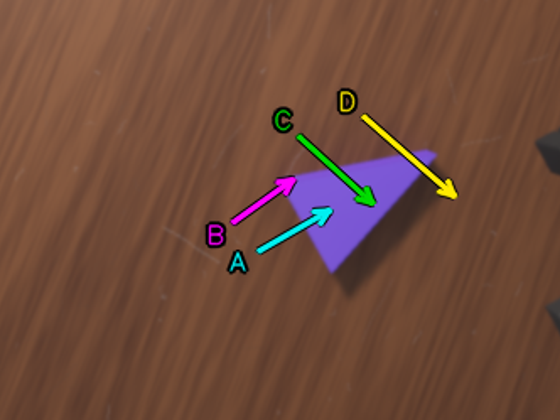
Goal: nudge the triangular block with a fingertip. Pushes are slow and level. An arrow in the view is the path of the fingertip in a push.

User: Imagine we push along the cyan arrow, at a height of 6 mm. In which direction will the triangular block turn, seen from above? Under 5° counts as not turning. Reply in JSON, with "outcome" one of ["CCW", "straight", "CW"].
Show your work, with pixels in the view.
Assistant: The push goes from (259, 250) to (328, 210).
In the view, it goes mostly right.
The center of mass is at (346, 200).
The push's line passes through the center of mass.
Pushing right, through the center of mass, slides it with almost no turn.
Answer: {"outcome": "straight"}
